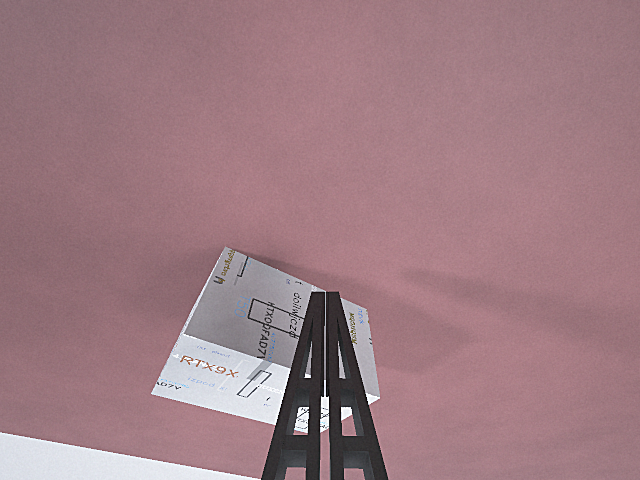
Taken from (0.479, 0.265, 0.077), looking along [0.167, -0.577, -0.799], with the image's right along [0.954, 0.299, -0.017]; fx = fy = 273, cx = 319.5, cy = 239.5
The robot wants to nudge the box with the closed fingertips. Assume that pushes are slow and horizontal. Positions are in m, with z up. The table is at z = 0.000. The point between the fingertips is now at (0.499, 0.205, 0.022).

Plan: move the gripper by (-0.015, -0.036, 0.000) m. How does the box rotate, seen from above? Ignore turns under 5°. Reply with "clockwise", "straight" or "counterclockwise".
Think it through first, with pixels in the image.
The push goes from (325, 297) to (257, 351).
In the image, it goes mostly left.
The center of mass is at (273, 346). Projected to the push's height, it's at (271, 355).
The push's line passes above the center of mass.
Pushing left, above the center of mass, turns it counterclockwise.
Answer: counterclockwise

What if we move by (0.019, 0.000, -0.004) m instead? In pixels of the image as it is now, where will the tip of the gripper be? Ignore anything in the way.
(380, 300)
